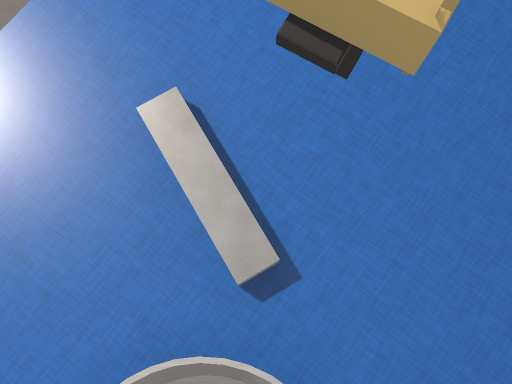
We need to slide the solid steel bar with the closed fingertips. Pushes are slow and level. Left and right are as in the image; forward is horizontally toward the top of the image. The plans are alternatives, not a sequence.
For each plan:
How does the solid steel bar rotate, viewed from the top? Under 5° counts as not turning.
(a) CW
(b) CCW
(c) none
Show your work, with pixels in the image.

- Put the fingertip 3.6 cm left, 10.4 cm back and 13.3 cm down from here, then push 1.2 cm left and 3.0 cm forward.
Center of mass: (206, 184)
Path: (255, 313) to (237, 265)
The line of the push goes through the center of mass.
That leaves almost no lever to turn it.
Answer: c

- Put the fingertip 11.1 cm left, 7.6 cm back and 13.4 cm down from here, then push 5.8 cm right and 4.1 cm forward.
Center of mass: (206, 184)
Path: (140, 268) to (229, 207)
Looking along the push, its line passes 2.1 cm right of the center of mass.
Pushing on the right turns it counterclockwise.
Answer: b

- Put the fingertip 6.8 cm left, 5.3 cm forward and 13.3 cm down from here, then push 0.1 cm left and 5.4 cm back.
Center of mass: (206, 184)
Path: (210, 85) to (207, 157)
Looking along the push, its line passes 0.1 cm right of the center of mass.
The fingertip meets that side 58° from head-on, so it slides along it, and the force ends up right of the center of mass.
That turns it counterclockwise.
Answer: b

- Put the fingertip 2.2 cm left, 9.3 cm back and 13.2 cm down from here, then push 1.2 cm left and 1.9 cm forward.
Center of mass: (206, 184)
Path: (278, 294) to (259, 264)
The line of the push goes through the center of mass.
That leaves almost no lever to turn it.
Answer: c

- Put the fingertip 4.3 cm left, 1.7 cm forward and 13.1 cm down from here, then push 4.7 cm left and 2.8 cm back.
Center of mass: (206, 184)
Path: (245, 132) to (175, 171)
Looking along the push, its line passes 1.9 cm right of the center of mass.
Pushing on the right turns it counterclockwise.
Answer: b
